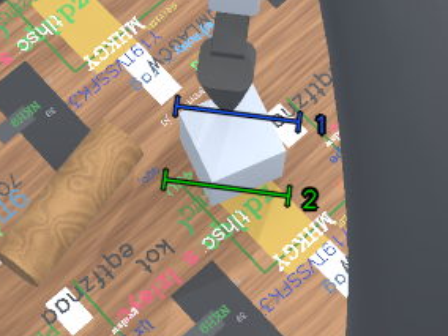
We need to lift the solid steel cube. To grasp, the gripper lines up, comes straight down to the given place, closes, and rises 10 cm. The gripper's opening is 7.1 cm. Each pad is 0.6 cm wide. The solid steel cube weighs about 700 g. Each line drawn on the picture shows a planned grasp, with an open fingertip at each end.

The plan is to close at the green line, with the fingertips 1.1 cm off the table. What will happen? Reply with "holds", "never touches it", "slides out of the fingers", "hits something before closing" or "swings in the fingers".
slides out of the fingers
